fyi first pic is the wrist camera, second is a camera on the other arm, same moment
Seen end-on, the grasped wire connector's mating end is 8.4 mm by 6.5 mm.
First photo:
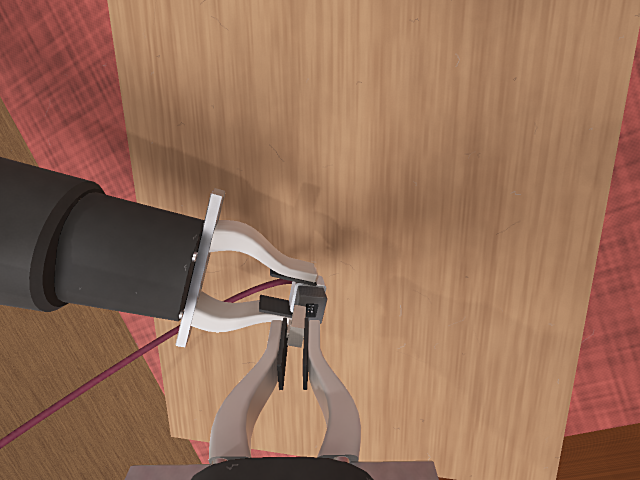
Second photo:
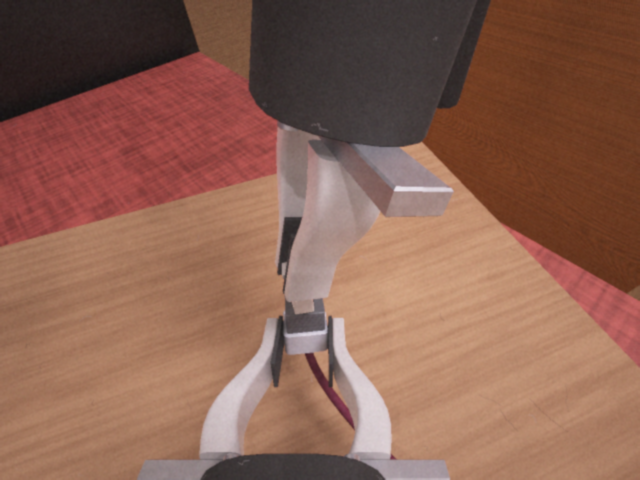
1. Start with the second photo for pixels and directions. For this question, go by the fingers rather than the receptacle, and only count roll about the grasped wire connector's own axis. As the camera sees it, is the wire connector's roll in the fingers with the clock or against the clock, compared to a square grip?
with the clock

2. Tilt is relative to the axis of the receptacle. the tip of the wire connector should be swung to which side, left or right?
left

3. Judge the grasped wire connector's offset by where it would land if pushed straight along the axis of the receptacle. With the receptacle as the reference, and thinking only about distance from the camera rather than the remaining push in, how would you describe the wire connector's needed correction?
Further from the camera

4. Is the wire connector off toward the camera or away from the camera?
toward the camera

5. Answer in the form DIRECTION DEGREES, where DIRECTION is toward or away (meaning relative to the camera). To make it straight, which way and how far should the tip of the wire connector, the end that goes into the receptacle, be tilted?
toward 11

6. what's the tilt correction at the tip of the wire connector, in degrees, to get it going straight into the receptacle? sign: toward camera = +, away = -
+11°
